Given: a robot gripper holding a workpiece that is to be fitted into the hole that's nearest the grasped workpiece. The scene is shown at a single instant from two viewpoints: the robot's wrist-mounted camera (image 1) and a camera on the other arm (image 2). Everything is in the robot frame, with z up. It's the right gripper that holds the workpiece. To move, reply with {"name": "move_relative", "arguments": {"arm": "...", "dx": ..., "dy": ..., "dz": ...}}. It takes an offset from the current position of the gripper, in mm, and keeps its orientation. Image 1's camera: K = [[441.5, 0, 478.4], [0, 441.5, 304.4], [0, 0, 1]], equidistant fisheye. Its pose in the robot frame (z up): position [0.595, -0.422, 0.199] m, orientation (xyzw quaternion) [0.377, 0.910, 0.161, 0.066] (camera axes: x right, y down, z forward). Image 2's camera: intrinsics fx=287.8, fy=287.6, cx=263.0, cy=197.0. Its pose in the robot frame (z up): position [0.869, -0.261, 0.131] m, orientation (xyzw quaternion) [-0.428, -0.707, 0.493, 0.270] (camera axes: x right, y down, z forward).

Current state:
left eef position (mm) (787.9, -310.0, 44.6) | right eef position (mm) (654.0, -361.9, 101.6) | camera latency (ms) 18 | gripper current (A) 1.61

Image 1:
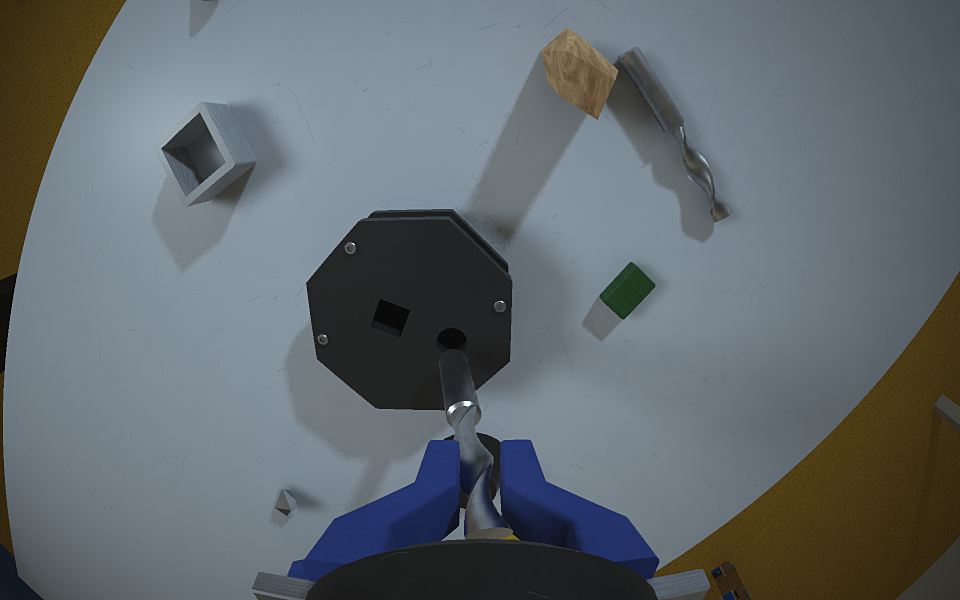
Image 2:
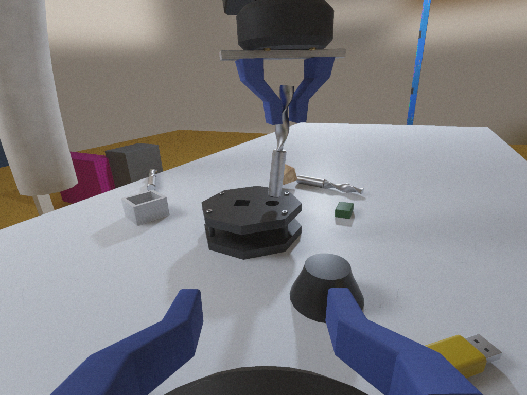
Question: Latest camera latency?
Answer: 18 ms
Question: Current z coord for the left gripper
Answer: 44.6 mm
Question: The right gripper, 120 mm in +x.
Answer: {"name": "move_relative", "arguments": {"arm": "right", "dx": 120.0, "dy": 0.0, "dz": 0.0}}
